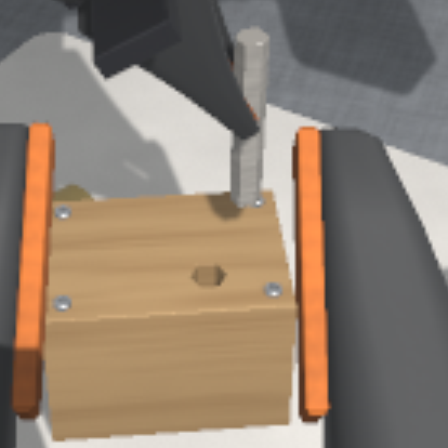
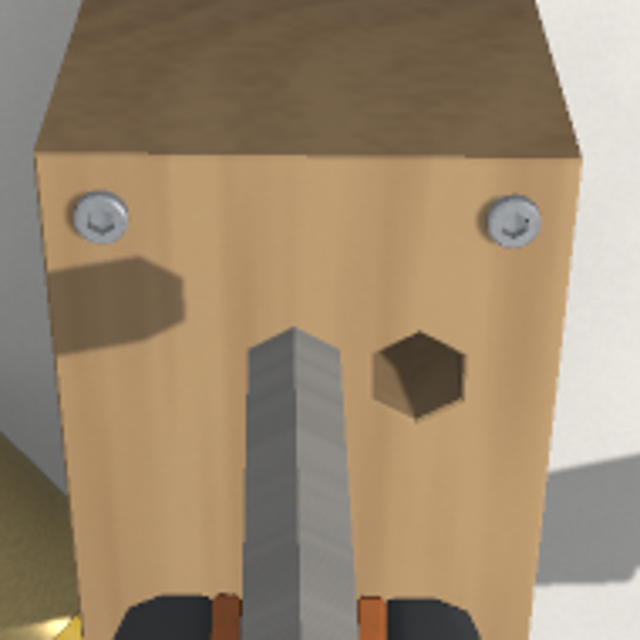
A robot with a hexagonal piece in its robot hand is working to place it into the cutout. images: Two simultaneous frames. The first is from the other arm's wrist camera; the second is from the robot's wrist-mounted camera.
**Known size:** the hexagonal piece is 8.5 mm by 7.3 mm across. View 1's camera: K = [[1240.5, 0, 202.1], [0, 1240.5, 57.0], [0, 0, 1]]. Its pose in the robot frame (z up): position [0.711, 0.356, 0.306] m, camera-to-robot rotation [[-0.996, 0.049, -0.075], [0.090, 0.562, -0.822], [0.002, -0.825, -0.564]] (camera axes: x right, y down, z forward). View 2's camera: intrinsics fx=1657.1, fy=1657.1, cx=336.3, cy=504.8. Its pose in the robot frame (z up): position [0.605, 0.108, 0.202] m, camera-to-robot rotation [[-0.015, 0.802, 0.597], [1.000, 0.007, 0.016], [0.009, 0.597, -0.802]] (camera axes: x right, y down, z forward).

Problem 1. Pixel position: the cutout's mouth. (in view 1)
x=208, y=274
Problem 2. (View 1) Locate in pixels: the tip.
x=245, y=198
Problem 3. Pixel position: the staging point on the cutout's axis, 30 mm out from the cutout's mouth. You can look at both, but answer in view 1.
x=208, y=188
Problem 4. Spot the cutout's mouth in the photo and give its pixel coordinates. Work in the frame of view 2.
x=417, y=378
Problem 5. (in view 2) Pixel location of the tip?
x=293, y=370
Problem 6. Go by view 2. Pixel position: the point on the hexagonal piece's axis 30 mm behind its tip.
x=298, y=610
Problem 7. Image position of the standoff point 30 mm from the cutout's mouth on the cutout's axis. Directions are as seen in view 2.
x=435, y=584
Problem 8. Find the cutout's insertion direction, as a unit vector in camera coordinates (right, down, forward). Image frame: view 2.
[-0.01, -0.60, 0.80]
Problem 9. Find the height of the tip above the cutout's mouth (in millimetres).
16.4 mm
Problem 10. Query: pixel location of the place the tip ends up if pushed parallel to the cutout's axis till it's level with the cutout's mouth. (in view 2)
x=295, y=272
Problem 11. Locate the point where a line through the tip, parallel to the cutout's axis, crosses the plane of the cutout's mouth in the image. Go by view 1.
x=244, y=243
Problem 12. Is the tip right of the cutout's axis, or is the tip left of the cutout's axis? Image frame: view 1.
right
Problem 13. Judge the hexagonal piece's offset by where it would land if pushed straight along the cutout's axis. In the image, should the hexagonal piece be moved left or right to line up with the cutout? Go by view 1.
Left
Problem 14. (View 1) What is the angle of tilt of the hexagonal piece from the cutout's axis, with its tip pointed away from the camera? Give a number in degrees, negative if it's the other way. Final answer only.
1
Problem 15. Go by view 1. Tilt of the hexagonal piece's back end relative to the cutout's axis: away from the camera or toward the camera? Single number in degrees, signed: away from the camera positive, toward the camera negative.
-1
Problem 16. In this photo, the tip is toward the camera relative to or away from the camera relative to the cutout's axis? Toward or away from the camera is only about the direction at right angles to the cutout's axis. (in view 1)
away
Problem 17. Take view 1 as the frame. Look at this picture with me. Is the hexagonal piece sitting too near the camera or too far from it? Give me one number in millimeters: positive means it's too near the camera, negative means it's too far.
-12.4 mm
